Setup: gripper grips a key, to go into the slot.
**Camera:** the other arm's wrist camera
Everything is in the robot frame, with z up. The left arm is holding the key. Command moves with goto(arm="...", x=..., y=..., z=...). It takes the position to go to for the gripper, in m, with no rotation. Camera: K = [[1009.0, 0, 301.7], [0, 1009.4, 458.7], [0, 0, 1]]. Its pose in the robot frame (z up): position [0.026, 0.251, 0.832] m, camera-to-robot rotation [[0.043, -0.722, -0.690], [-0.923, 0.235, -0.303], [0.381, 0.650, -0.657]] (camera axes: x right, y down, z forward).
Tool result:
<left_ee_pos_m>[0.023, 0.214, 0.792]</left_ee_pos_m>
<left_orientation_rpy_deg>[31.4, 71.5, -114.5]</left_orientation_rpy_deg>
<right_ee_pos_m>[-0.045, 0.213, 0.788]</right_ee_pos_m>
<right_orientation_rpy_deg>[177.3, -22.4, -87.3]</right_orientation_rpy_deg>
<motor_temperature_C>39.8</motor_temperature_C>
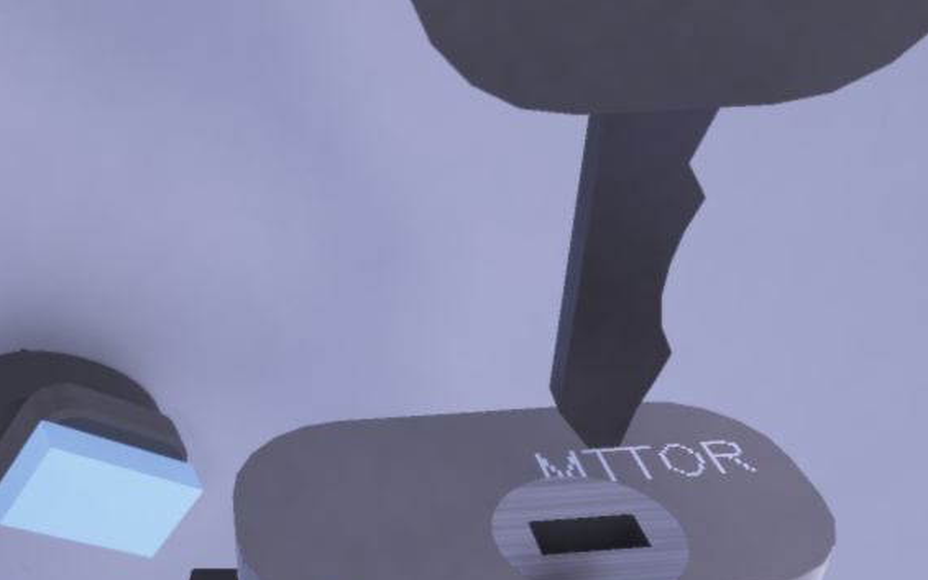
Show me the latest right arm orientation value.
[177.3, -22.4, -87.3]

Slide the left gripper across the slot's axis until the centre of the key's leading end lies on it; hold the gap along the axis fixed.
goto(arm="left", x=0.023, y=0.215, z=0.794)
